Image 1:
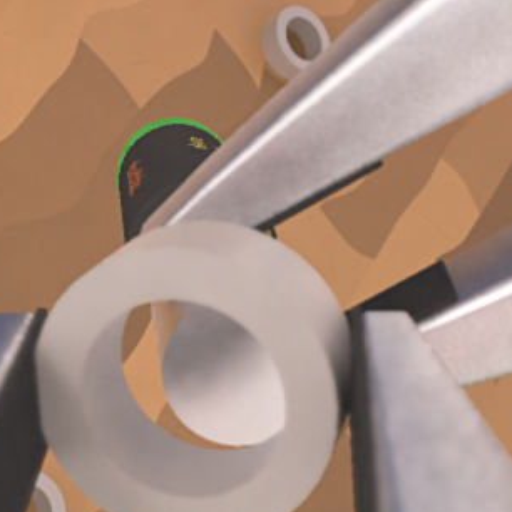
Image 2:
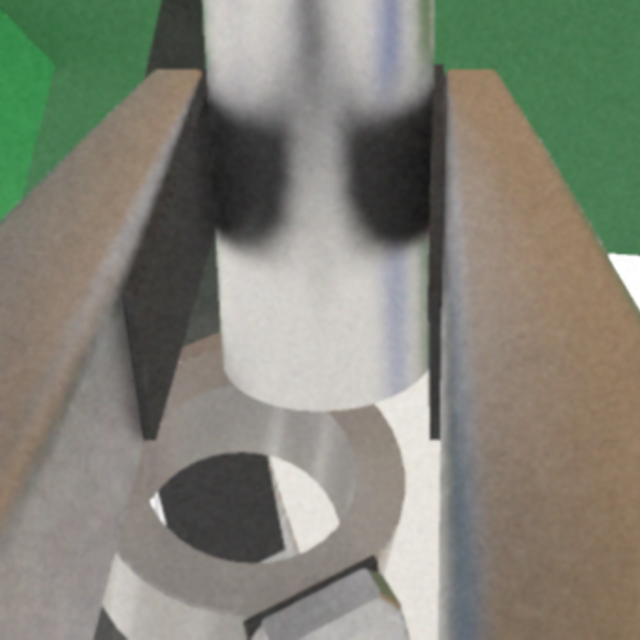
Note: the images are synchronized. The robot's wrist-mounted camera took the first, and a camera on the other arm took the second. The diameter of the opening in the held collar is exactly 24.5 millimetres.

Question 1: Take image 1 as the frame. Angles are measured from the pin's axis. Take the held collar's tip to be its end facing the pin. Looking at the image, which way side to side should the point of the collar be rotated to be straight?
Left
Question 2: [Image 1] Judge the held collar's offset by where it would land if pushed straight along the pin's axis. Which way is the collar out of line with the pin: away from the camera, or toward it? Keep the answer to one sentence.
It is out of line toward the camera.
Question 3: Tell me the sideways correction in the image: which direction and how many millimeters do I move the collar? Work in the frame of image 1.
Right, 3.6 mm
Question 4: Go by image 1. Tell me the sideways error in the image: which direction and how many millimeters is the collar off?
Left, 3.6 mm
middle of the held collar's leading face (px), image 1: (213, 361)
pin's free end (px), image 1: (244, 369)
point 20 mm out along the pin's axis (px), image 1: (264, 425)
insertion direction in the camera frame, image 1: [-0.17, -0.31, 0.93]
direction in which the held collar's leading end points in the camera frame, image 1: [0.20, -0.31, 0.93]
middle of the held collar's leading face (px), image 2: (252, 468)
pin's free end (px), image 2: (329, 352)
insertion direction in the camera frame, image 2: [0.00, -0.95, -0.31]
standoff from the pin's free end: 1.61 cm
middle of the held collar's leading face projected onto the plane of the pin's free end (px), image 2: (246, 346)
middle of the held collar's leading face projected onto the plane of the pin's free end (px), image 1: (202, 321)
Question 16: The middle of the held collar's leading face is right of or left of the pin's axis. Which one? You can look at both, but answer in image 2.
left
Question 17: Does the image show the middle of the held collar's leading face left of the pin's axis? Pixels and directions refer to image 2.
yes
